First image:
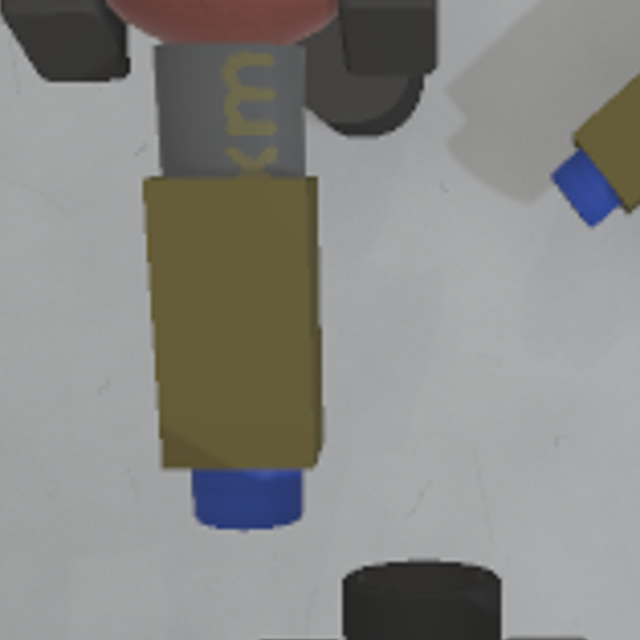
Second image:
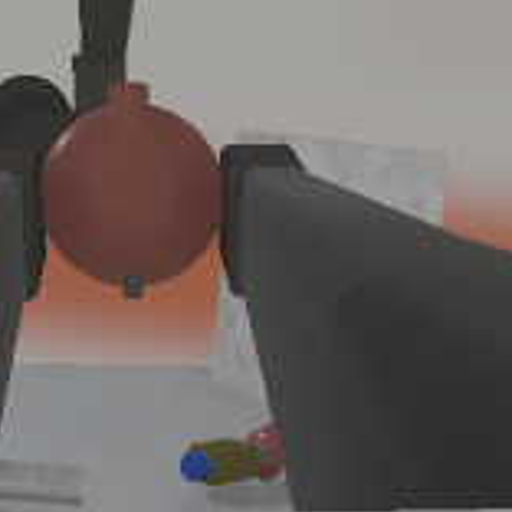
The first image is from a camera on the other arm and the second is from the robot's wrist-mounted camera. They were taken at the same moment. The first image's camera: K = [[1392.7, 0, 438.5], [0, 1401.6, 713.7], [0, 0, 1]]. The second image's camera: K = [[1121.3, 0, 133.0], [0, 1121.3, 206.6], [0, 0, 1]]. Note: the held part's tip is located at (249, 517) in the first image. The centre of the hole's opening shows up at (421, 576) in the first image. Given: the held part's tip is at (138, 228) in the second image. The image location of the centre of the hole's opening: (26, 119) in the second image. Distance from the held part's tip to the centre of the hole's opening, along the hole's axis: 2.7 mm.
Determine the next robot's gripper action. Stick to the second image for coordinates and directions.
Tilt the held part's rear end 3.8° toward the bottom of the picture, pivoting on its leading end. Move the held part 21 mm to the left and 20 mm toward the top of the picture. Then guide it straight in.
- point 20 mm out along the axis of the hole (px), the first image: (419, 377)
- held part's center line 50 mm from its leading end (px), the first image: (227, 40)
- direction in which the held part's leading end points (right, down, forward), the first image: [-0.01, 0.93, 0.37]
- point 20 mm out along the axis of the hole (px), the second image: (13, 105)
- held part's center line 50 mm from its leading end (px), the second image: (132, 198)
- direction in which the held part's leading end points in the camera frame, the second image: [0.02, 0.10, 0.99]
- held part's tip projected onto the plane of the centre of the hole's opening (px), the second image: (138, 228)
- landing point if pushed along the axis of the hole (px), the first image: (250, 540)
